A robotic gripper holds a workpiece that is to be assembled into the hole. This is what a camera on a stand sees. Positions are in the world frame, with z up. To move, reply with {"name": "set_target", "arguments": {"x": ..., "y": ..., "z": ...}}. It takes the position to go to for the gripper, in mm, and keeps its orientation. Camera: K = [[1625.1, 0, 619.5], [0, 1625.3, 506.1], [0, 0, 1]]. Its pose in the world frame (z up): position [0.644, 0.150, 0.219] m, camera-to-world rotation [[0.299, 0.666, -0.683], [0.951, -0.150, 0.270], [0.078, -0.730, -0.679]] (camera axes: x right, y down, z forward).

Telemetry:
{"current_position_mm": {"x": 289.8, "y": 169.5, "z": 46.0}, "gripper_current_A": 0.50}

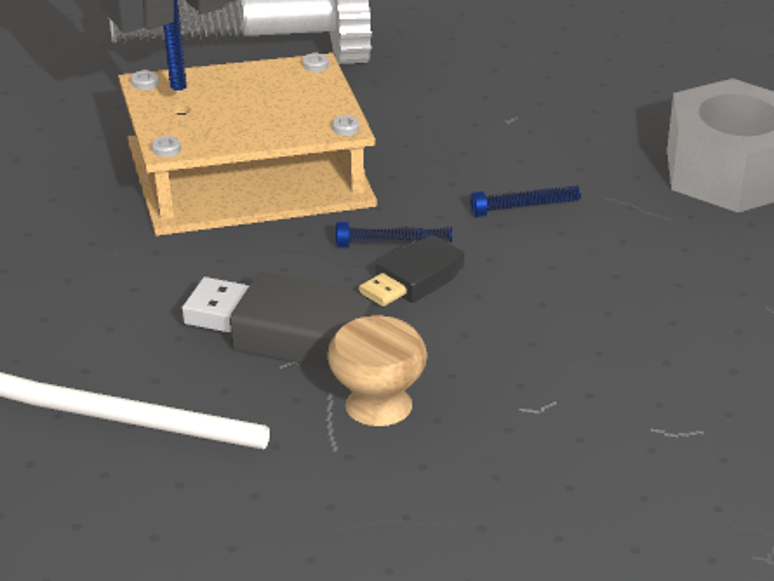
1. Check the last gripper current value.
0.50 A
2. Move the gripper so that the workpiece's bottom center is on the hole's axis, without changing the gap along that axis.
{"name": "set_target", "arguments": {"x": 289.7, "y": 169.4, "z": 46.0}}
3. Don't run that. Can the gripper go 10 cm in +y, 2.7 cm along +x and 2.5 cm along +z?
{"name": "set_target", "arguments": {"x": 316.8, "y": 269.5, "z": 71.0}}
